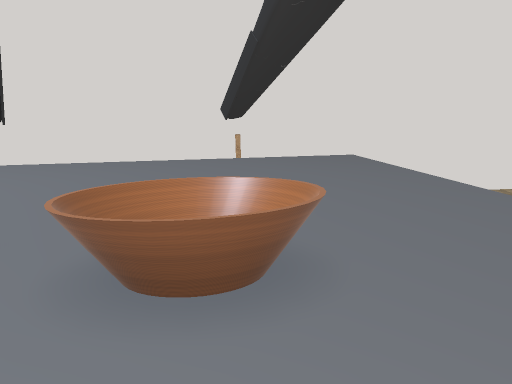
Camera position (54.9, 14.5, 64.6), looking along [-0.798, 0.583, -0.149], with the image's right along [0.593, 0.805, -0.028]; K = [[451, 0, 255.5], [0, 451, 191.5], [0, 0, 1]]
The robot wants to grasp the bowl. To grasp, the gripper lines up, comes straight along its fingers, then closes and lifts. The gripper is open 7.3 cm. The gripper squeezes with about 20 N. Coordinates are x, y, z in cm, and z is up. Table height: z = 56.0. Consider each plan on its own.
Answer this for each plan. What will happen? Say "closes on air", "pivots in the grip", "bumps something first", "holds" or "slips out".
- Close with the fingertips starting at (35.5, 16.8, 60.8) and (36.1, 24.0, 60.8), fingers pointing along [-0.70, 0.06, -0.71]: slips out
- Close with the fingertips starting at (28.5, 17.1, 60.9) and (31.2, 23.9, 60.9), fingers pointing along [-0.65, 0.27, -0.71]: slips out
